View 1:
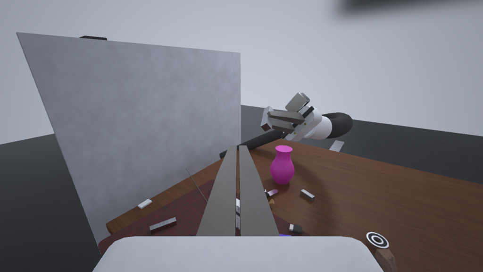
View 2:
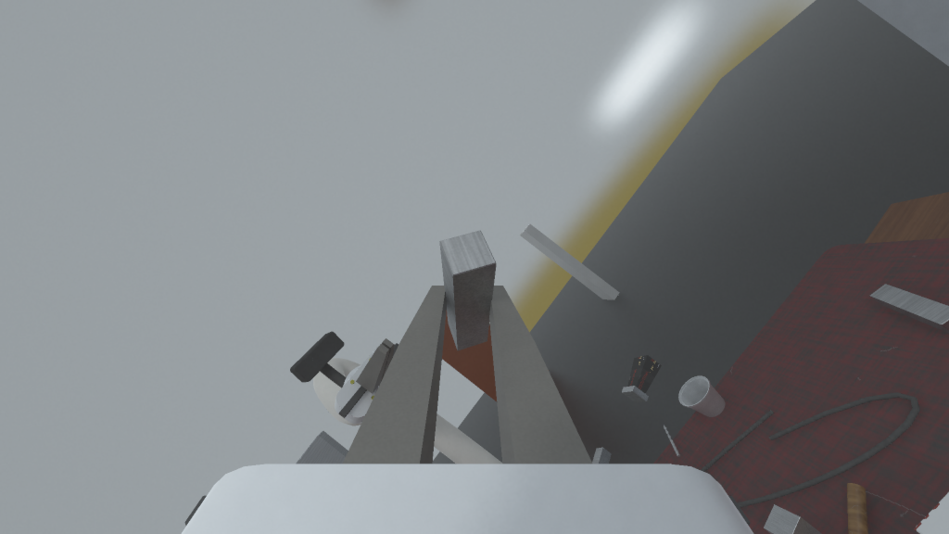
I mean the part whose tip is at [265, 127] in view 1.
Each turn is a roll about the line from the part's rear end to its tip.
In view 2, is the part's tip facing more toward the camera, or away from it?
away
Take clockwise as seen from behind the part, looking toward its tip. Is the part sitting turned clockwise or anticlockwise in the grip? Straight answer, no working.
anticlockwise
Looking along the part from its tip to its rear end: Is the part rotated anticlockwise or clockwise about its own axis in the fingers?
clockwise
